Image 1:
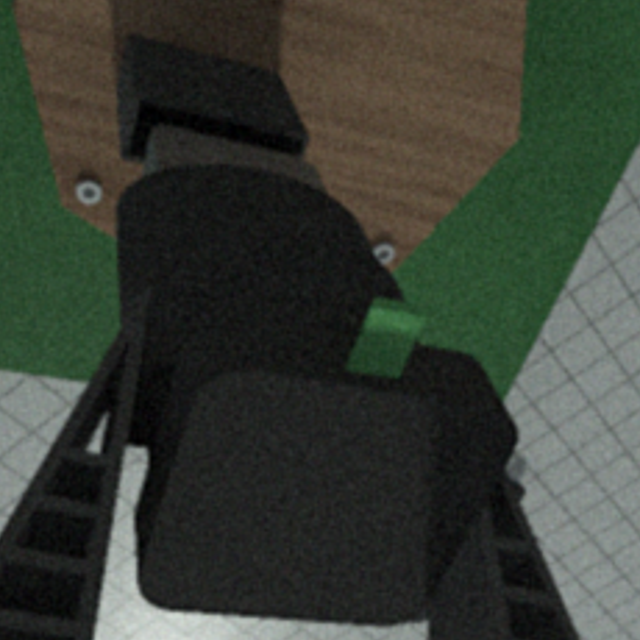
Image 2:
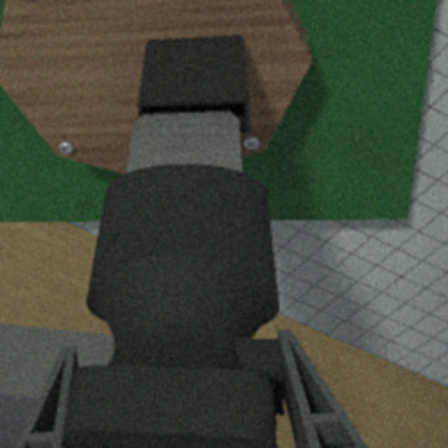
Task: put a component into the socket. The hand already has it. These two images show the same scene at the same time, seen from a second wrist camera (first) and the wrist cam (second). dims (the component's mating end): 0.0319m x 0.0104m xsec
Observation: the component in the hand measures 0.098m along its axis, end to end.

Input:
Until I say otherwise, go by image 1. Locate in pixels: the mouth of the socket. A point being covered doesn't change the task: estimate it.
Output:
(216, 147)

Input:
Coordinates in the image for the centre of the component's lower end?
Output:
(226, 162)

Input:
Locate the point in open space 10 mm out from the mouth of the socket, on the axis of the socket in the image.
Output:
(222, 168)

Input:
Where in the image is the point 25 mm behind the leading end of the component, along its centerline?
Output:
(242, 220)

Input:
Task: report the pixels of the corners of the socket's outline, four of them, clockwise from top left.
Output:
(140, 100), (303, 139), (286, 190), (127, 155)

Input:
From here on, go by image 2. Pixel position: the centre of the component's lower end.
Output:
(187, 123)

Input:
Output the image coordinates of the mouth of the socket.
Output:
(193, 118)

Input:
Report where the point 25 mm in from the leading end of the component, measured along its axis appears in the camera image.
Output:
(185, 183)

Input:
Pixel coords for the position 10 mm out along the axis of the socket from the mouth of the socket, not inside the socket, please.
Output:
(193, 139)

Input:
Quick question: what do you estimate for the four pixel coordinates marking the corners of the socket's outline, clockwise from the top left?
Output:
(141, 106), (245, 102), (246, 130), (145, 133)

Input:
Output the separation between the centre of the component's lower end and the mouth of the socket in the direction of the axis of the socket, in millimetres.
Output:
3.8

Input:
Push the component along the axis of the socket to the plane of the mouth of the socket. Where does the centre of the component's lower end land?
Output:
(187, 116)

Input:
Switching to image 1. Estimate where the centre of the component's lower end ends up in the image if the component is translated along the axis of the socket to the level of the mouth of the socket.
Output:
(223, 154)

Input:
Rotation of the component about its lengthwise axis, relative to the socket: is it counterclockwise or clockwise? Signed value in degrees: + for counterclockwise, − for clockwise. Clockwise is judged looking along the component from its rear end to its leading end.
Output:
0

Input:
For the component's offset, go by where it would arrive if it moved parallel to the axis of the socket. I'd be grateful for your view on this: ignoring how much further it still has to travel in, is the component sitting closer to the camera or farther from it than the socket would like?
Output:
farther

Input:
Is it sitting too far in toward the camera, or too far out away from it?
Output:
Too far out away from it

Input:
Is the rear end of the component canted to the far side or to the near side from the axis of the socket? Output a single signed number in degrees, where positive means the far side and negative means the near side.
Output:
0
